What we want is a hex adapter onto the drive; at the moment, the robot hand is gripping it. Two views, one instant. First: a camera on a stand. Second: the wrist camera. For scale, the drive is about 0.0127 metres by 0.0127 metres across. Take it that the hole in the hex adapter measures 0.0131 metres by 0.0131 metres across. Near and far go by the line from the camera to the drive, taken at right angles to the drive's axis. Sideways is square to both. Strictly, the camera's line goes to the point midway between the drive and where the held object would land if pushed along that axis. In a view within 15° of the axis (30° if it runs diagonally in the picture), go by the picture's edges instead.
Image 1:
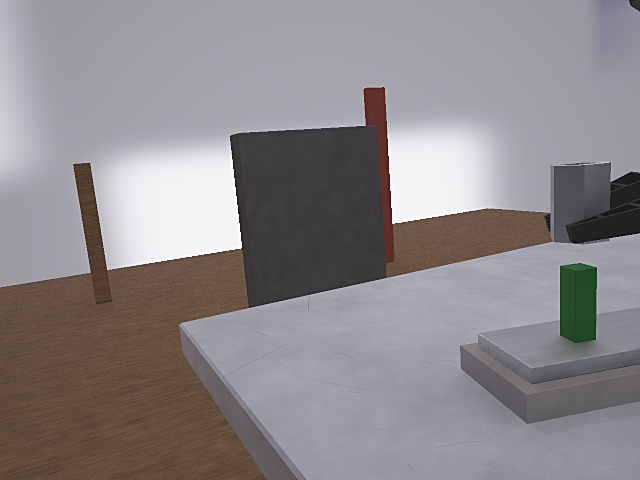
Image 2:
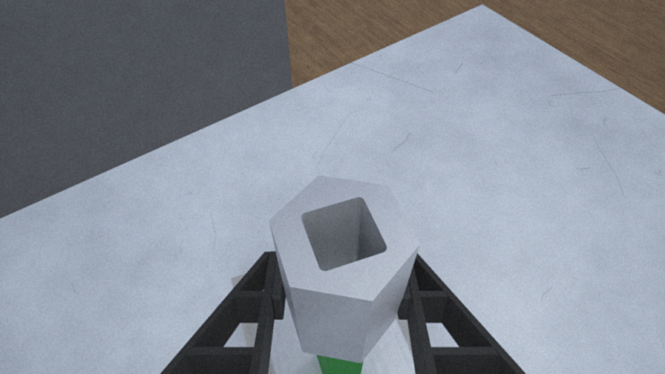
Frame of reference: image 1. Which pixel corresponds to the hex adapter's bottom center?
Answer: x=578, y=239

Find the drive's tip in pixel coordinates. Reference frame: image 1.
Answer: x=578, y=266

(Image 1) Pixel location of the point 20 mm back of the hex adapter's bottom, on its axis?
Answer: x=579, y=200

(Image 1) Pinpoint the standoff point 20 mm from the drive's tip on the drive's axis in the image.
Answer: x=578, y=228

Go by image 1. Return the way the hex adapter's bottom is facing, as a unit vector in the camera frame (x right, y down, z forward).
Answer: [0.08, 0.98, 0.17]

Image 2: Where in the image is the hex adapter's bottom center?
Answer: x=340, y=308

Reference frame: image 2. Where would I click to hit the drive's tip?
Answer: x=340, y=327

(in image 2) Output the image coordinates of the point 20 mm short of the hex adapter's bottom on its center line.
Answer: x=341, y=275

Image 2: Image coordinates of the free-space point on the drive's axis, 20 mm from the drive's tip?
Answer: x=341, y=300

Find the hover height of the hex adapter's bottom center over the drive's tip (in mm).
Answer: 14.7

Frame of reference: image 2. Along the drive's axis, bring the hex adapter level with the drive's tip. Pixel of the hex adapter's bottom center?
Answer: x=339, y=328

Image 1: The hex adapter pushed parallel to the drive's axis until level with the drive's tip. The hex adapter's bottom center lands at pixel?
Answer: x=578, y=266

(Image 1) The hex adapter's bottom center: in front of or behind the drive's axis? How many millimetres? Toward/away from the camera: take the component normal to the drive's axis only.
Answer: 0.1 mm in front

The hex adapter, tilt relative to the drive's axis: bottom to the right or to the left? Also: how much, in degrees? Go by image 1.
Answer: 0 degrees
